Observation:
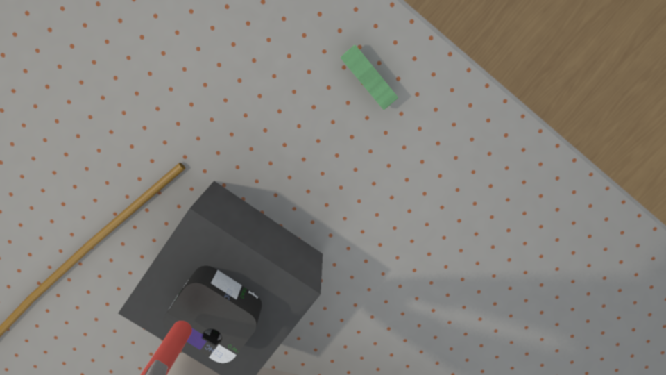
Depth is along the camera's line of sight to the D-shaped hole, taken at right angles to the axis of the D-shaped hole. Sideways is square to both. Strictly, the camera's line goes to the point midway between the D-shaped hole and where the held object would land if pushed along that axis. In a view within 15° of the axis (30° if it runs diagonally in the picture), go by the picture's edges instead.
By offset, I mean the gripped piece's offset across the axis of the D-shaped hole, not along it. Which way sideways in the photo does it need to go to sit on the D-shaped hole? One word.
right
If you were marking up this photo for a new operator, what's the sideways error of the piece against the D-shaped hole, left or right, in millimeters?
Left, 11.5 mm
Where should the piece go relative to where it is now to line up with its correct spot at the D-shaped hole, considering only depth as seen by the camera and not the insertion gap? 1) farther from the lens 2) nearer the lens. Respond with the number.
1
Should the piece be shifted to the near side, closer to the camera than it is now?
No
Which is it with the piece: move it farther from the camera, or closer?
Move it farther from the camera, 4.2 mm.
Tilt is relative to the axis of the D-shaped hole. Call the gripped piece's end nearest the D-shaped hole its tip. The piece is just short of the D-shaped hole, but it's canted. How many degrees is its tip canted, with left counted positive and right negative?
-3°
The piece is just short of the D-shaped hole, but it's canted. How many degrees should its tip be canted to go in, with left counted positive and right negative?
+3°
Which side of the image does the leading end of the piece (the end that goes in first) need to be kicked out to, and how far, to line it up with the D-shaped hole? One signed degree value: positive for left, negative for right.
3°
